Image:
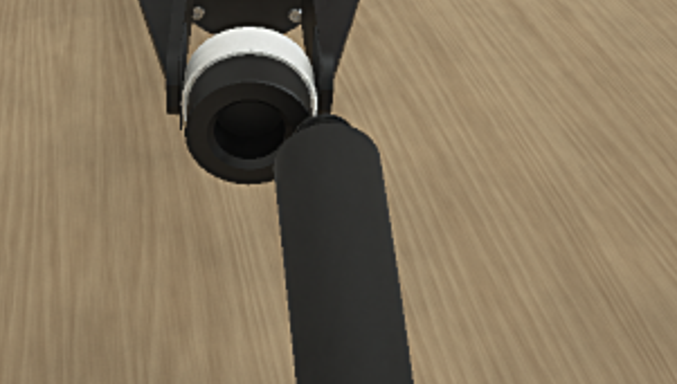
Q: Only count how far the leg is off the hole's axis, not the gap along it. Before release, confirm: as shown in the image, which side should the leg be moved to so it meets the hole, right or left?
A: Left
